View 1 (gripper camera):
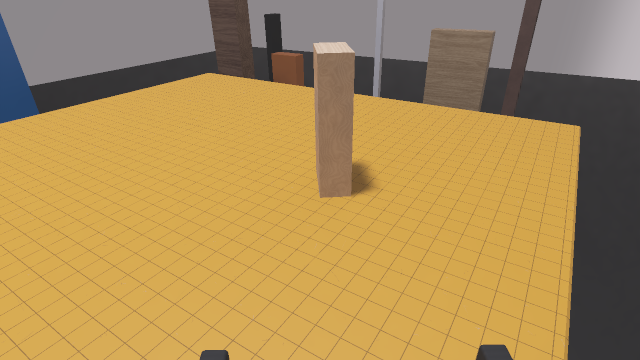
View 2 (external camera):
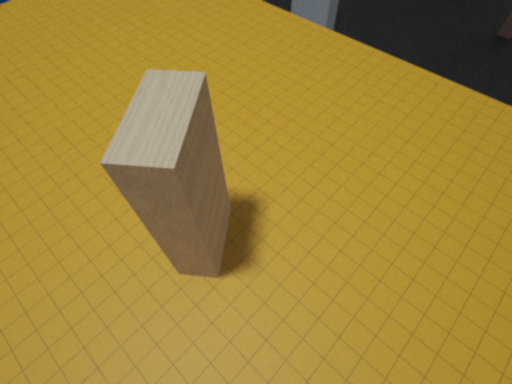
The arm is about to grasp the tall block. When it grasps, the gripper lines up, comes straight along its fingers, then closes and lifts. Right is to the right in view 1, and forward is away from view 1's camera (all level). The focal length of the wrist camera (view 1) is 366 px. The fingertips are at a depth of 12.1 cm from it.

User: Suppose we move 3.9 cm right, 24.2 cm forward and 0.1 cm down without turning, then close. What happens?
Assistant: A finger hits the tall block on the way in.
